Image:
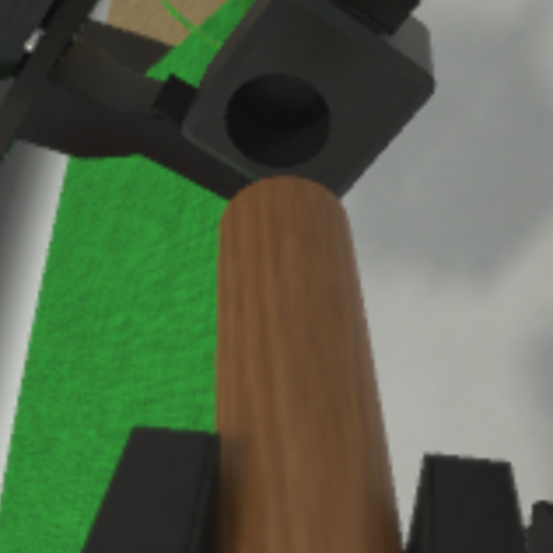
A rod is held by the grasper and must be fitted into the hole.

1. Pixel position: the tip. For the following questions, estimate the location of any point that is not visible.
(284, 234)
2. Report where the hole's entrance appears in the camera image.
(277, 121)
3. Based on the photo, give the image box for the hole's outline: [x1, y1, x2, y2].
[225, 73, 331, 168]
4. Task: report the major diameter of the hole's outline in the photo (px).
107
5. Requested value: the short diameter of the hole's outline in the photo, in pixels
94
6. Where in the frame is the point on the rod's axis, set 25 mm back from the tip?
(292, 331)
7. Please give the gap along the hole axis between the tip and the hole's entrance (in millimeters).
46.6
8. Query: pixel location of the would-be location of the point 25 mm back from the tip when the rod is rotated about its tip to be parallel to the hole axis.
(267, 329)
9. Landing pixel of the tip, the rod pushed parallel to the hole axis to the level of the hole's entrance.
(306, 112)
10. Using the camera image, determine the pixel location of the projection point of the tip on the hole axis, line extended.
(249, 244)
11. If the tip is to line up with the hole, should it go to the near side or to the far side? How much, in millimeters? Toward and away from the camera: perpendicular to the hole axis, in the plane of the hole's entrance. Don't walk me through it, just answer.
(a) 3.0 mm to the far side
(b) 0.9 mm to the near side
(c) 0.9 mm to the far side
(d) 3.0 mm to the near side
a
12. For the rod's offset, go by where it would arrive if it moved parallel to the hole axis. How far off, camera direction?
3.0 mm too close to the camera.
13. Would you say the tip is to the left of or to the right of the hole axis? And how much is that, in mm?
4.8 mm right
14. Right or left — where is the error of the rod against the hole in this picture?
Right
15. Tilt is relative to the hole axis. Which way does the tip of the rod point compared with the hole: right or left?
Left
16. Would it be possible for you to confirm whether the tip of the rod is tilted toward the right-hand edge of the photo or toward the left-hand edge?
It is tilted toward the left-hand edge.
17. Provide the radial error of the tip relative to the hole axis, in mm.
5.7
